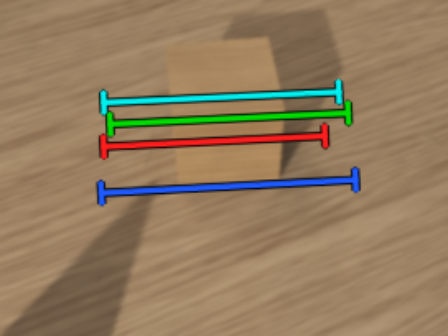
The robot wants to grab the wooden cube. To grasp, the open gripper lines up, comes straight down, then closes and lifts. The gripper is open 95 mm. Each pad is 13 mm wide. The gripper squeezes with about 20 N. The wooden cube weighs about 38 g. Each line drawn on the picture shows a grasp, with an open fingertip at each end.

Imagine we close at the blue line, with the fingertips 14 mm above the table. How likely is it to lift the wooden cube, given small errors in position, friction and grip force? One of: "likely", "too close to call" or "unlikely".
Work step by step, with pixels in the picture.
Open fingertips: [101, 193] and [355, 179]
Way in: clear.
Between the pads: nothing. They close 5 mm to the side of it.
Answer: unlikely
